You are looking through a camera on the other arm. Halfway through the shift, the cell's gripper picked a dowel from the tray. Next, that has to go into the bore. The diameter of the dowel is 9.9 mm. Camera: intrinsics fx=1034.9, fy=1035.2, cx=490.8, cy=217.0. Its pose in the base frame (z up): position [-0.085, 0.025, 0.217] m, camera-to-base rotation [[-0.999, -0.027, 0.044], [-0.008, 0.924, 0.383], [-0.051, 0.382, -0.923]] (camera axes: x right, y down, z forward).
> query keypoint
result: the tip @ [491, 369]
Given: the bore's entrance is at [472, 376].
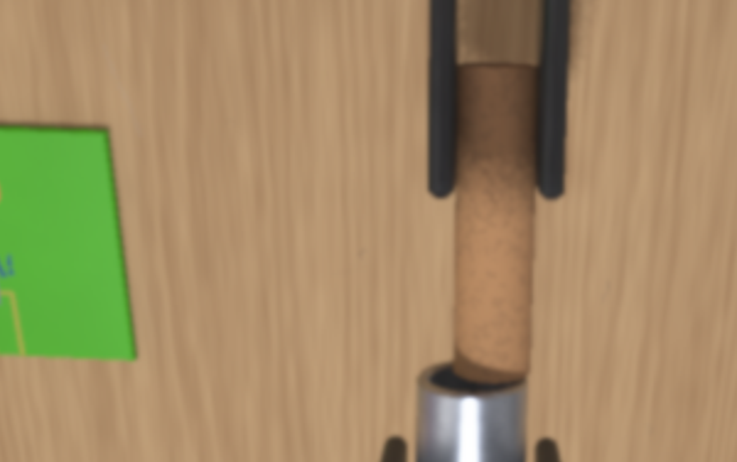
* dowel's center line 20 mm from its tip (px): [494, 215]
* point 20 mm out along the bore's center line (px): [474, 220]

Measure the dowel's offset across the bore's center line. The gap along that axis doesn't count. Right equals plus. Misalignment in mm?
2 mm

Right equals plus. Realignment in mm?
-2 mm

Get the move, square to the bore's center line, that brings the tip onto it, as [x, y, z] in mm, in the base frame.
[2.4, -0.5, 2.2]
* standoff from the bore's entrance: 0 mm
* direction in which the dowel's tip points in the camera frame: [-0.02, 0.98, 0.20]

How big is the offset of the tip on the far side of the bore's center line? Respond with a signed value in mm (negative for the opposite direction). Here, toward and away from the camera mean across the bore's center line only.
2

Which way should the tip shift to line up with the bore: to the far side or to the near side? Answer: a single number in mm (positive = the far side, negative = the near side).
-2
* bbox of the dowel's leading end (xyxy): [453, 356, 530, 382]
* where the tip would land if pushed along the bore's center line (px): [491, 371]

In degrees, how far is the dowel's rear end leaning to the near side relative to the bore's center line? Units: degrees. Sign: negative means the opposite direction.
0.6
